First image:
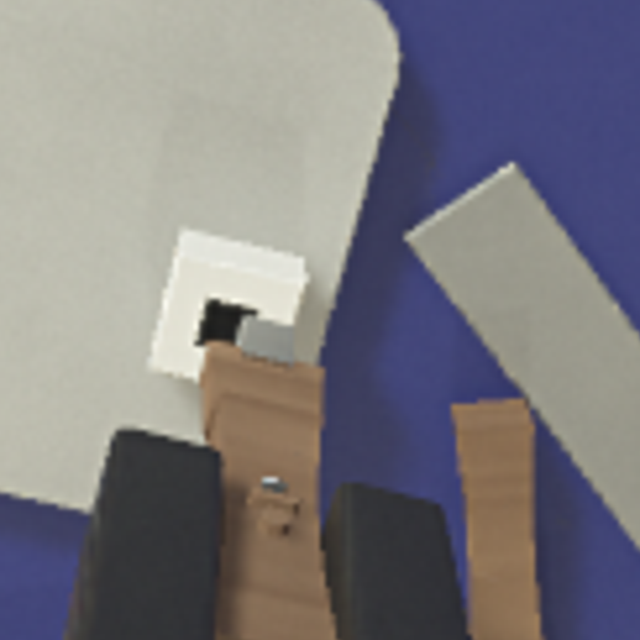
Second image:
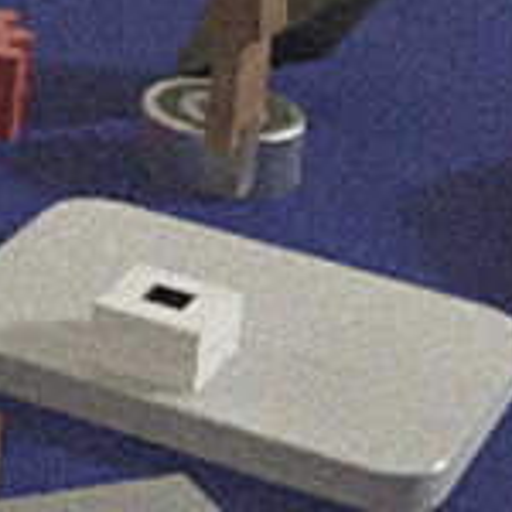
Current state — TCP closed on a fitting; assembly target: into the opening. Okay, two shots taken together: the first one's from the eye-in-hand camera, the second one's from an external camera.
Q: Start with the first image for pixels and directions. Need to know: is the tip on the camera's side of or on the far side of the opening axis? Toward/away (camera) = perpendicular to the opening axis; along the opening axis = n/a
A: camera's side
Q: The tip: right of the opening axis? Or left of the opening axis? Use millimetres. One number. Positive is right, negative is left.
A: 5
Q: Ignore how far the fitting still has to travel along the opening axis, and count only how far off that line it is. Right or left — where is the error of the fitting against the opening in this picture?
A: Right
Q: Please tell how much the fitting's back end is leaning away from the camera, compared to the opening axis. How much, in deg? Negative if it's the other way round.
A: 0
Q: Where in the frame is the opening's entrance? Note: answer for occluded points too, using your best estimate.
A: (226, 327)
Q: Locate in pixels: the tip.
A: (261, 341)
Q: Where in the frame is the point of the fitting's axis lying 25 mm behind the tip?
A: (261, 432)
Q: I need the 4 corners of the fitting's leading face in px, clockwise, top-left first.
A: (244, 312), (292, 325), (279, 369), (231, 357)
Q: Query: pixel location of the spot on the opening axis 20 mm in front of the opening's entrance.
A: (223, 389)
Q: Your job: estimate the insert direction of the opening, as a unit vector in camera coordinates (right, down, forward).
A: [0.00, -0.30, 0.95]
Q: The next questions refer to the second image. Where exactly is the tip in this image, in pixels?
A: (226, 189)
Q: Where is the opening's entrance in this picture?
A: (168, 297)
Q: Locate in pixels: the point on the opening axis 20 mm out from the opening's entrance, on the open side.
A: (182, 178)
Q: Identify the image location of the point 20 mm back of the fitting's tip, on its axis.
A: (240, 67)
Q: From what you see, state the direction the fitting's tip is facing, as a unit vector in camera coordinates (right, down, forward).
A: [-0.08, 0.97, 0.22]
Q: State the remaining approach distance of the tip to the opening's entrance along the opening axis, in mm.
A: 21 mm
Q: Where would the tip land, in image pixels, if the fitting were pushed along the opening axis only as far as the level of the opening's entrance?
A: (211, 318)
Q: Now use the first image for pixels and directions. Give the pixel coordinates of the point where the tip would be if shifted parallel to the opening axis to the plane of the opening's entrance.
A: (262, 278)
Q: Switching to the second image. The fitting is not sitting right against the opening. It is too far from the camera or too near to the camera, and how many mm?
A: Too near to the camera, by 5 mm.
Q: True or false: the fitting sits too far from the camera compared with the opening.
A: False
